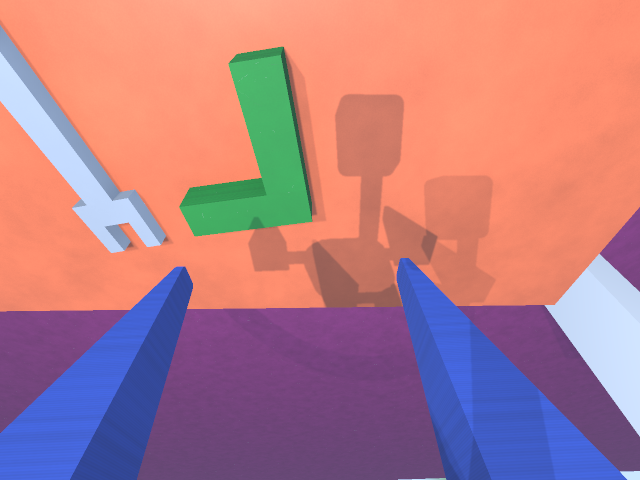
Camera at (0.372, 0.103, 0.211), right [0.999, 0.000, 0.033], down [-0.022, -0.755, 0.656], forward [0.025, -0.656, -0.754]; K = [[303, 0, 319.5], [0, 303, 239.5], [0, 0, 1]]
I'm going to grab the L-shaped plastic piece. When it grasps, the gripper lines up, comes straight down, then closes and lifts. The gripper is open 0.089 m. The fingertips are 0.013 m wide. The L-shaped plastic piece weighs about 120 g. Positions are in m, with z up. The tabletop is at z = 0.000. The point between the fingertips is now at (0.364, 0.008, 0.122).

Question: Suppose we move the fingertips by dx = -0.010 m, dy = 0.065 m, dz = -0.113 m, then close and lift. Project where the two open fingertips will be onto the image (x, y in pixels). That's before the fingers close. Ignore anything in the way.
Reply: (197, 49) and (354, 44)

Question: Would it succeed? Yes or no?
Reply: Yes
